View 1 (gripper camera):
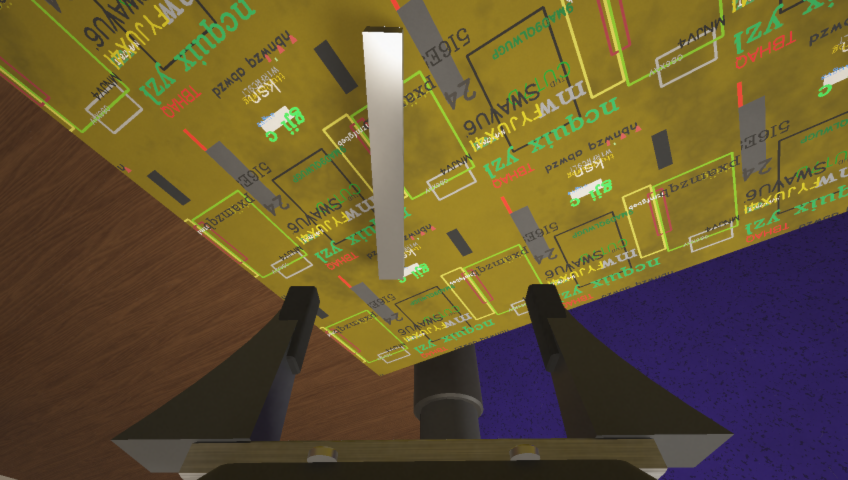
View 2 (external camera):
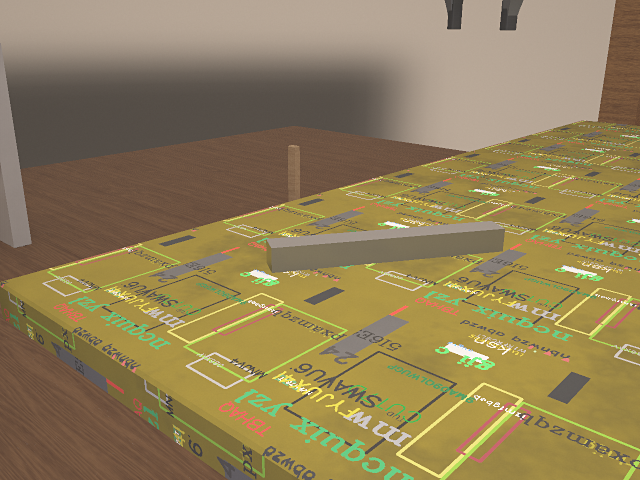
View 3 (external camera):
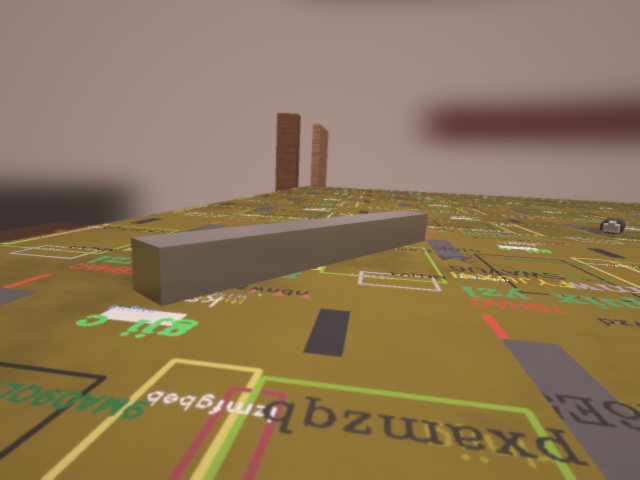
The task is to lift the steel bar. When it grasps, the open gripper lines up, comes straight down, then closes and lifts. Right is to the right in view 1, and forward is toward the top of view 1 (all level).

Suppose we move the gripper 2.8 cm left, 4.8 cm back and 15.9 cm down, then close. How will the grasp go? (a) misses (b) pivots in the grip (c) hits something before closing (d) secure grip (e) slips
d
